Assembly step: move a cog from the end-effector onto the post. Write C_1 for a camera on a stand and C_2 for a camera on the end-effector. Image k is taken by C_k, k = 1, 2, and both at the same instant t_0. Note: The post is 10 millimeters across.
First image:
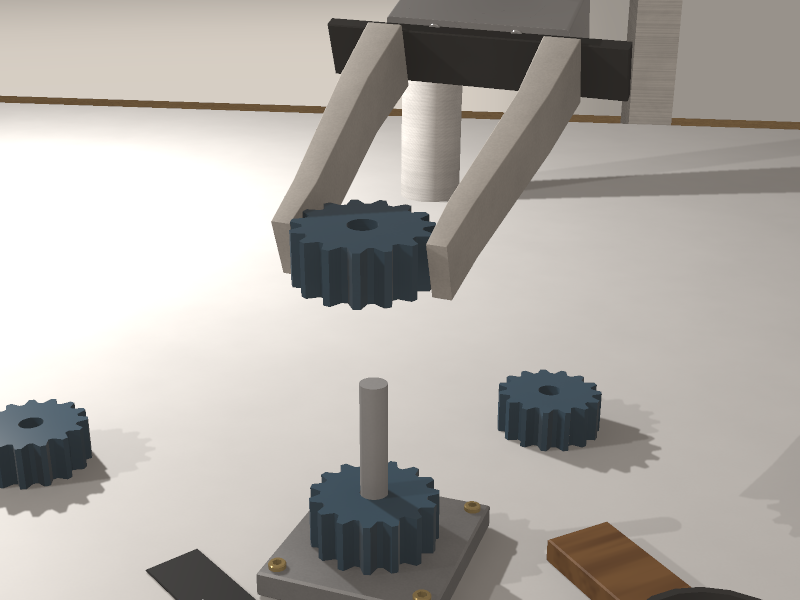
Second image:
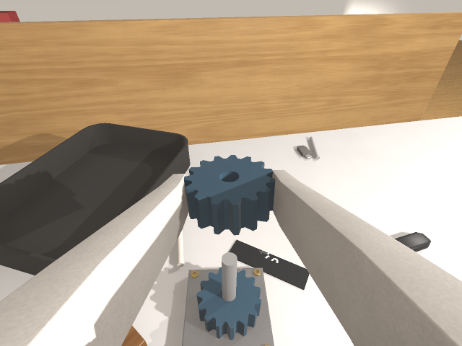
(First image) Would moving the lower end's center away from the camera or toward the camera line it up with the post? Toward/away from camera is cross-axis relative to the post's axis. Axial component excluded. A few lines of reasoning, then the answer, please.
The first image: lower end at (363, 278), post at (373, 383)
The second image: lower end at (230, 204), post at (229, 258)
Let g be the gap along the axis, d the offset away from the first image's camera, and s the offset to the right in the first image
s ≈ -3.1 mm
In the first image it looks 34.3 mm out along the axis: 0.91 g + 0.42 d = 34.3
In the second image it looks 29.0 mm out along the axis: 0.58 g - 0.74 d - 0.33 s = 29.0
Solving: g = 40.5 mm, d = -6.1 mm
=> Away
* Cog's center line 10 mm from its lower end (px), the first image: (362, 250)
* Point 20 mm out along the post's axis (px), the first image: (373, 329)
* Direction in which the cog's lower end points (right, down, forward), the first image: [-0.01, 0.90, 0.43]
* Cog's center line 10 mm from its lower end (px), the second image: (229, 190)
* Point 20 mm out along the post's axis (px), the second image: (229, 238)
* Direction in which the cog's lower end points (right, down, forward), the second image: [0.03, 0.83, 0.55]
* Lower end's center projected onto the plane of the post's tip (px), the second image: (230, 250)
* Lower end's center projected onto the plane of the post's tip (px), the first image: (364, 390)
